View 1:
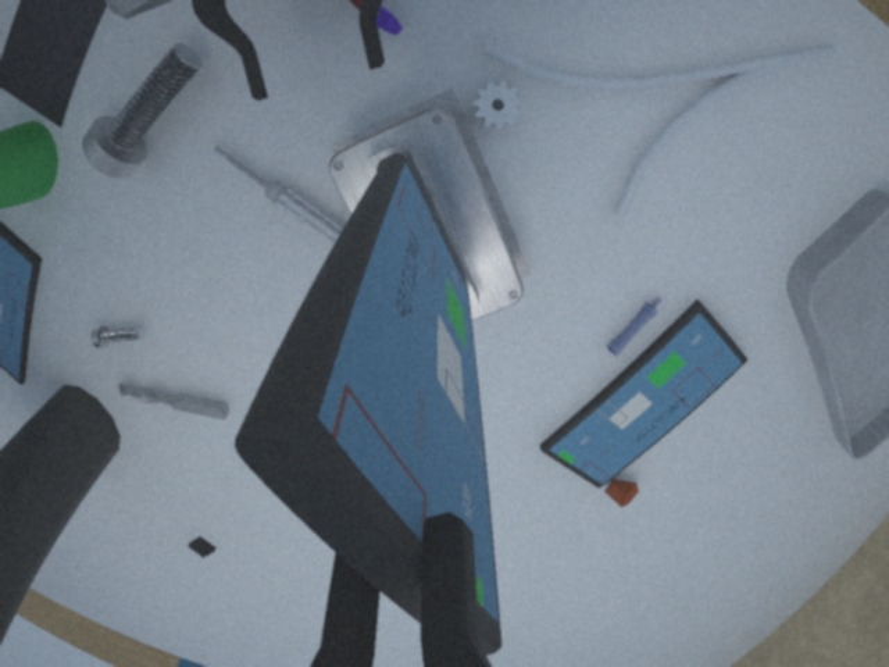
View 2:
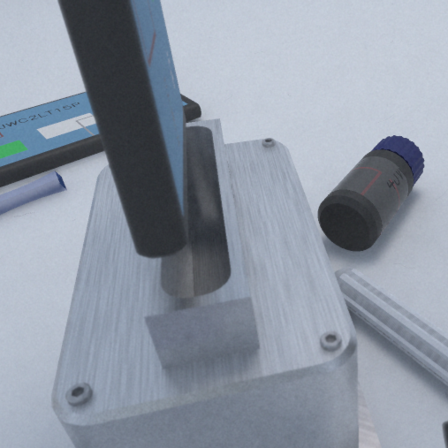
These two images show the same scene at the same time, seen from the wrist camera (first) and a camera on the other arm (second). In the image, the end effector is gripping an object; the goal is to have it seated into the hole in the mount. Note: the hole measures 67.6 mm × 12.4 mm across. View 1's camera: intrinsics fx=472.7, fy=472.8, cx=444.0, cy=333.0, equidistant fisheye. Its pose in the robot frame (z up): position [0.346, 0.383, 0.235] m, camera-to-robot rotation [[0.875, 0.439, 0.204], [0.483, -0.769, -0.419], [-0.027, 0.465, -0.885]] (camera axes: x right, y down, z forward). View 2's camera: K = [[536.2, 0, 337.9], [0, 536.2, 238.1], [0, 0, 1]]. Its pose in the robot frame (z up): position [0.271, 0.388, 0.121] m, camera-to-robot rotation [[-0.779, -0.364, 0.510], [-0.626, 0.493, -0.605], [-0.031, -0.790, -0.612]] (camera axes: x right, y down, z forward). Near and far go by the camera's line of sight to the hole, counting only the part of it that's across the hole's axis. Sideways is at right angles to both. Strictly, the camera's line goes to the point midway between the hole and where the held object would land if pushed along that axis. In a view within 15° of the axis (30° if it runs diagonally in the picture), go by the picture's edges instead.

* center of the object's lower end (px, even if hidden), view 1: (428,230)
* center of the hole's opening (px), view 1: (423,235)
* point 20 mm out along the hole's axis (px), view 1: (420,250)
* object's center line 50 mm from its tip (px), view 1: (423,290)
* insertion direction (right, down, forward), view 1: [0.03, -0.47, 0.88]
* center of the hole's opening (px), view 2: (191,192)
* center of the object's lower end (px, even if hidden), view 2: (167,174)
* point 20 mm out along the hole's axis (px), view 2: (171,106)
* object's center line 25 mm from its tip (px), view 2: (136,49)
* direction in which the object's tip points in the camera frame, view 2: [0.05, 0.83, 0.55]
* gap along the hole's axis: 6.8 mm
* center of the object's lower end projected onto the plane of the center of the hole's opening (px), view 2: (174,201)
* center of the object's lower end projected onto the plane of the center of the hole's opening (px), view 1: (429,225)

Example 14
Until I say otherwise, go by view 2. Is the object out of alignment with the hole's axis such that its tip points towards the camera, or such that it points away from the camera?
towards

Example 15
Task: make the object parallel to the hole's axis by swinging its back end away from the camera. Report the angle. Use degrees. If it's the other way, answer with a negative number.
-4

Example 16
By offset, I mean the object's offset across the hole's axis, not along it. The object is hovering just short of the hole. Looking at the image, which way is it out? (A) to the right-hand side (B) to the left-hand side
B

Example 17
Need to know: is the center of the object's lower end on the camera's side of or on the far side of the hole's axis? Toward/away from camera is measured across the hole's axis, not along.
camera's side

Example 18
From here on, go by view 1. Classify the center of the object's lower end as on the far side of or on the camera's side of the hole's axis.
camera's side

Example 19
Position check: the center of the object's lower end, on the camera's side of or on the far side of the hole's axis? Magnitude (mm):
camera's side, 4.3 mm

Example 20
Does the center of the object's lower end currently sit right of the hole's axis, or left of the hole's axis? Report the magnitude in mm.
right, 1.3 mm

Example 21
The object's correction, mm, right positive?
-1.3 mm
